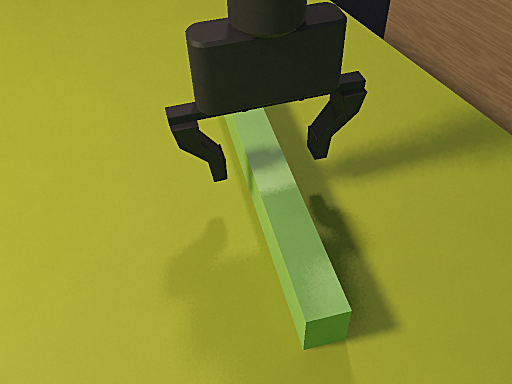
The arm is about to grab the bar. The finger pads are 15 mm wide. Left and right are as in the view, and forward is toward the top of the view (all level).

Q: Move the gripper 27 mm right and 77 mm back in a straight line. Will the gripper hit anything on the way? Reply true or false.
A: false
